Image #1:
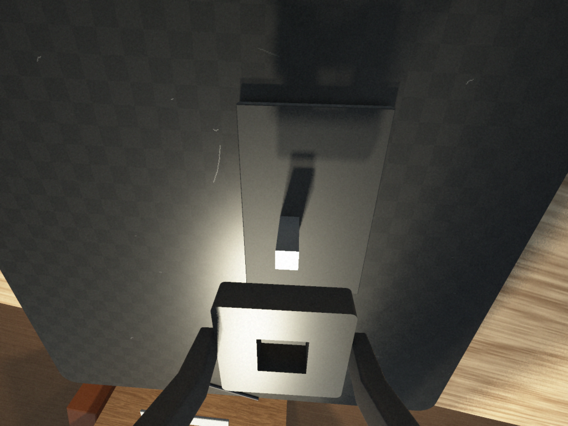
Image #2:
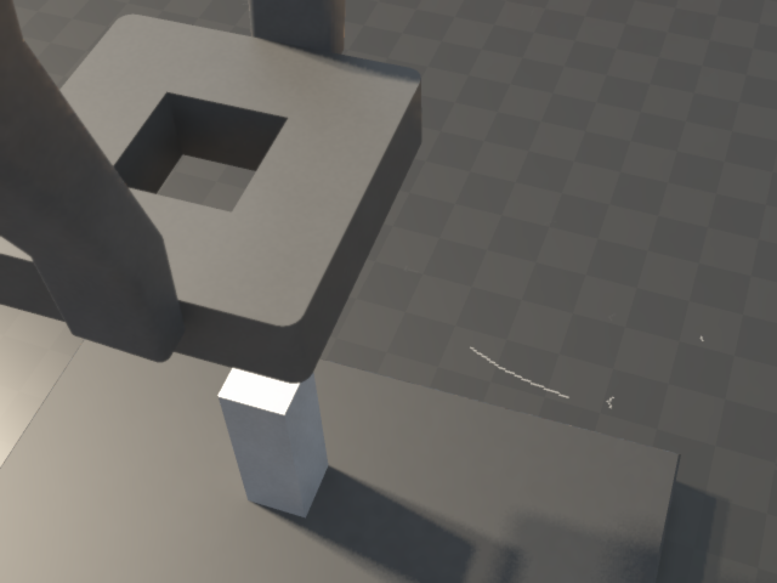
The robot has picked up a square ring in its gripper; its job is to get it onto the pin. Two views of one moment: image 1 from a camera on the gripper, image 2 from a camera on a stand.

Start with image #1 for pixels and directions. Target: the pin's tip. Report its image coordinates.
x=286, y=260
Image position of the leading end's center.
x=283, y=329
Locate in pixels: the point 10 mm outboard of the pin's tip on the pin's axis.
x=286, y=272
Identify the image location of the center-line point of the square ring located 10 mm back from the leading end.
x=282, y=349
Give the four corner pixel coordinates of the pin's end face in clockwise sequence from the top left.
x=275, y=250, x=298, y=251, x=297, y=270, x=275, y=268
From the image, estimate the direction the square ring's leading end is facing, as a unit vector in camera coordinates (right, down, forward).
[0.05, -0.48, 0.88]
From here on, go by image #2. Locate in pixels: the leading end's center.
x=212, y=211
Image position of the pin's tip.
x=265, y=376
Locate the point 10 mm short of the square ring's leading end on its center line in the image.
x=201, y=164
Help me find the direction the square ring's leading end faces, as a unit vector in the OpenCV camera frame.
[0.03, 0.64, 0.77]
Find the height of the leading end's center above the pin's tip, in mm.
45
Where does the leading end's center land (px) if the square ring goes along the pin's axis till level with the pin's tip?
x=251, y=376
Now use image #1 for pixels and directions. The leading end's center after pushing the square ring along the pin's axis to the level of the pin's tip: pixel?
x=287, y=264
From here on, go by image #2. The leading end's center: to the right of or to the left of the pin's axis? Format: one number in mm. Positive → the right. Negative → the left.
-2
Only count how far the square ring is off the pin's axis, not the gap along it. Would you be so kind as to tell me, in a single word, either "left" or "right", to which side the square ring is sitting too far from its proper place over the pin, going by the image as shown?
left
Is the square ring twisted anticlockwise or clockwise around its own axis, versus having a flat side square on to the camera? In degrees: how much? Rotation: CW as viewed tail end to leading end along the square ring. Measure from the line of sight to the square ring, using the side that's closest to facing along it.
35° clockwise
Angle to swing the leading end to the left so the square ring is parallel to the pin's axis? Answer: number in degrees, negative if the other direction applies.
0
